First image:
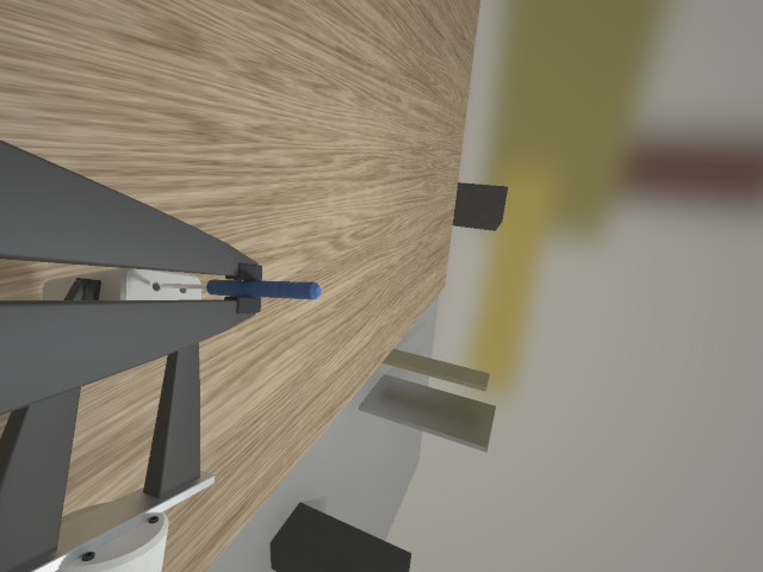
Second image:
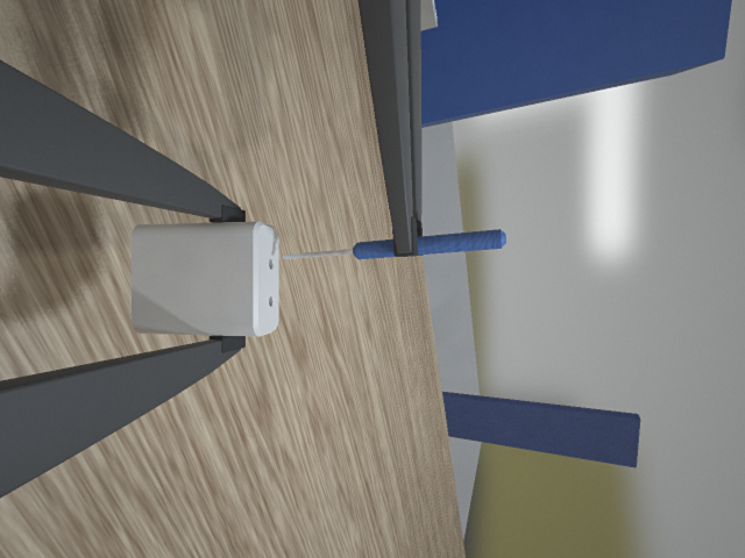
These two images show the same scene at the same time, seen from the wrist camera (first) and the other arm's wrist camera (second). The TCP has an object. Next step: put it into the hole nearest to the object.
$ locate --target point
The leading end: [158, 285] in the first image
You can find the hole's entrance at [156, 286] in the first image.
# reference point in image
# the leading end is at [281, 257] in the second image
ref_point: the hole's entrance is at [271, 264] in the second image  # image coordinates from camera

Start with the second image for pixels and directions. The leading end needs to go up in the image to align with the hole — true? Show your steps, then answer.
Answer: Leading end at [281, 257], hole at [271, 264]
Gap along the axis ≈ 4.6 mm
Pushed straight in, it lands at [271, 257]
Its miss has a component of 6.4 px up in the image
Scale that way ≈ 2.26 px/mm
Offset = 6.4 / 2.26 = 2.8 mm
So: No

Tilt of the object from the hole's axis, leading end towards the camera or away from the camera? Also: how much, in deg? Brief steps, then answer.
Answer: If it were straight, the object would be seen about 67° from end-on
It's seen about 59° from end-on
Its rear end leans 67 - 59 = 8° towards the camera, so its leading end points away from the camera
So: Away, 8 deg
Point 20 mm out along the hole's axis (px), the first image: [187, 282]
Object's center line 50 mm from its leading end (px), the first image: [236, 288]
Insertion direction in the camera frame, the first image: [-0.95, 0.11, 0.31]
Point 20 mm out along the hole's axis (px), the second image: [315, 263]
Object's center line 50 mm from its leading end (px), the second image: [391, 248]
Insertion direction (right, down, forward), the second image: [-0.99, 0.00, 0.15]
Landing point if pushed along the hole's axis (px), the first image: [151, 286]

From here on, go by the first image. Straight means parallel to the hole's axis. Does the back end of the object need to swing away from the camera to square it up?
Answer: Yes
